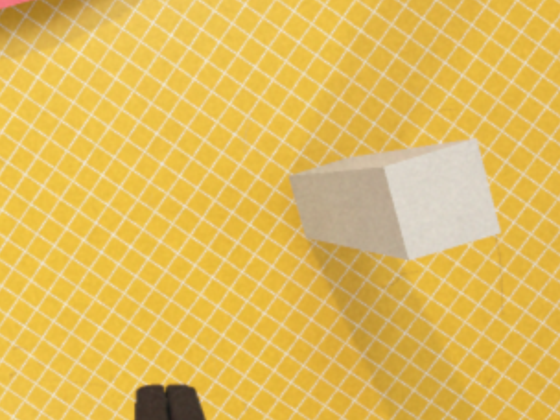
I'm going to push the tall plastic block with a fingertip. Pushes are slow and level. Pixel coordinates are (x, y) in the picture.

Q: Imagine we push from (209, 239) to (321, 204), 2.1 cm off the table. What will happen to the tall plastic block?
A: It slides along with almost no turn.
